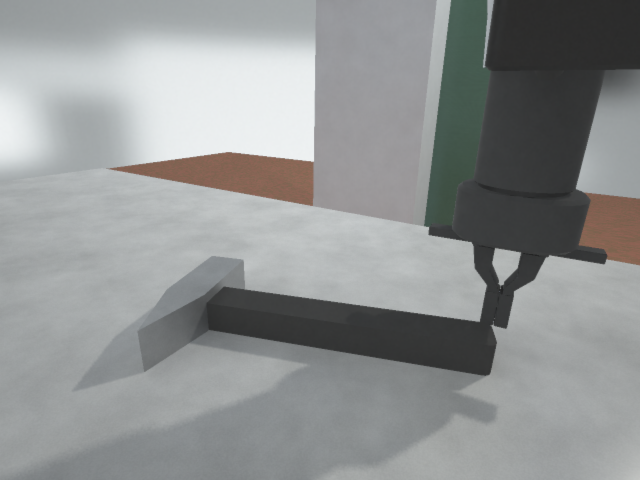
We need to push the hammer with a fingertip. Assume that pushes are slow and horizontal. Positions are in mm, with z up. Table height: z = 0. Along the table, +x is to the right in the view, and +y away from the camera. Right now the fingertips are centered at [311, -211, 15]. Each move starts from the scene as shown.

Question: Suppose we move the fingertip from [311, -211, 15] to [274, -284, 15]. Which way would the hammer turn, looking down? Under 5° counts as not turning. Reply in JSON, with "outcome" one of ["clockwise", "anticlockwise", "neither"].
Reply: {"outcome": "clockwise"}

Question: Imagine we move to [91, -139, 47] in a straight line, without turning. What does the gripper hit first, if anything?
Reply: Nothing

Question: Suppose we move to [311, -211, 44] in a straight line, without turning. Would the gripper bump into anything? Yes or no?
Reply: No

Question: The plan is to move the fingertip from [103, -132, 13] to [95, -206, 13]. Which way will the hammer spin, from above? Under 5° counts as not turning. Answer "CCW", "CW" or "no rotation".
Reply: no rotation

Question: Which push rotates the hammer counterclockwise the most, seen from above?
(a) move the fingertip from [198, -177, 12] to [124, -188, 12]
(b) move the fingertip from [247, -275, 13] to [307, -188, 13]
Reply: (b)

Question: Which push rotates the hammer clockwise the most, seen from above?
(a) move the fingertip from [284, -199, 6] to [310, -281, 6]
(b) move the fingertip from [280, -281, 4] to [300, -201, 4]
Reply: (a)

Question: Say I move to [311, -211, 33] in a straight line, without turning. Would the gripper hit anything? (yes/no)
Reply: no
